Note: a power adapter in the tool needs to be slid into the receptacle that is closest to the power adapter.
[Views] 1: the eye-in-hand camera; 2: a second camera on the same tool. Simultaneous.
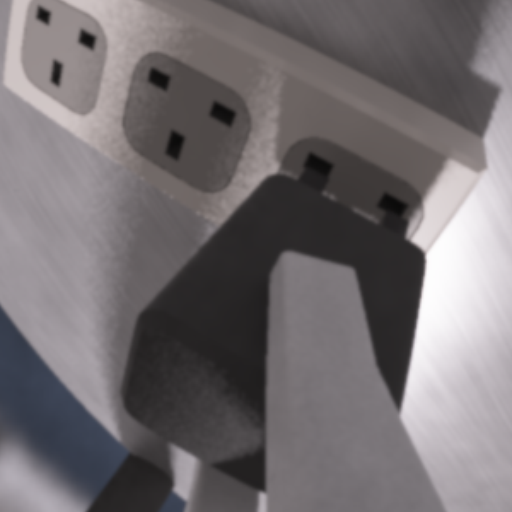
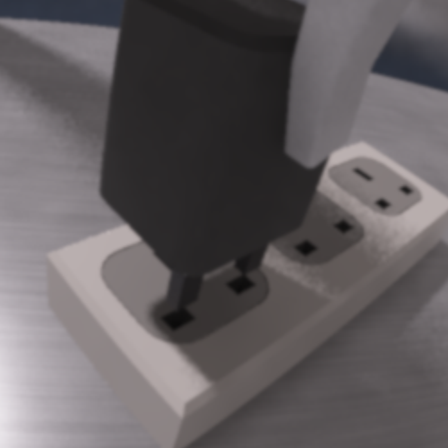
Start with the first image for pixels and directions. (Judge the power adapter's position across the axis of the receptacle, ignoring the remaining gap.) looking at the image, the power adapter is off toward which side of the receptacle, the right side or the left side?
the right side
